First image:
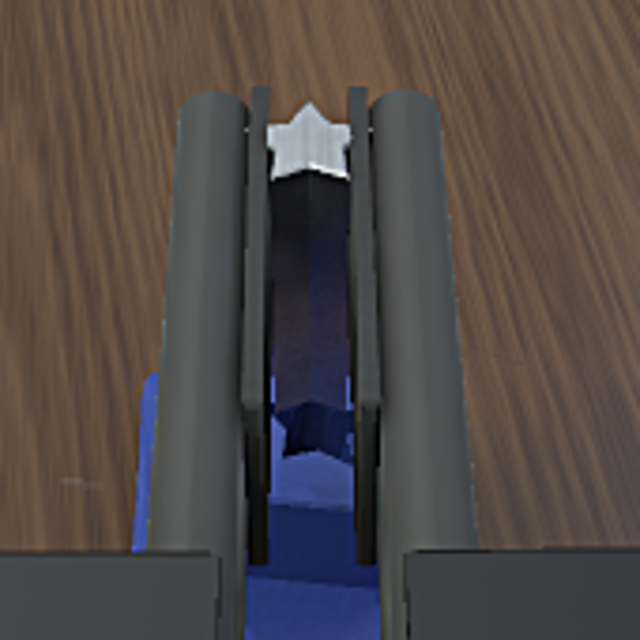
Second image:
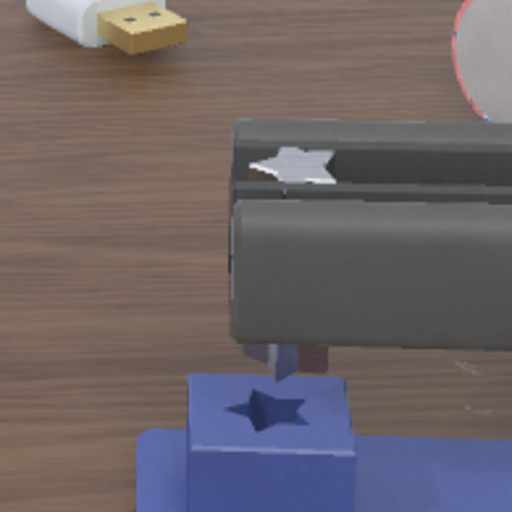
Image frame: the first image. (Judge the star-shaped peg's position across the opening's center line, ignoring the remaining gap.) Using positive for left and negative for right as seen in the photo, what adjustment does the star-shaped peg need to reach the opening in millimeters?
-2 mm
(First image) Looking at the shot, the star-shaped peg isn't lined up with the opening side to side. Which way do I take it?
Right
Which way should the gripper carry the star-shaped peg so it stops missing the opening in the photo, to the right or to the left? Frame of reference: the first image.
It should carry it to the right.
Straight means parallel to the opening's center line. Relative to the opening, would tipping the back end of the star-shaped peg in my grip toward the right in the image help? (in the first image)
Yes
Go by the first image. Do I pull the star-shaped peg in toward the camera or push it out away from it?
Push it out away from the camera, 2 mm.
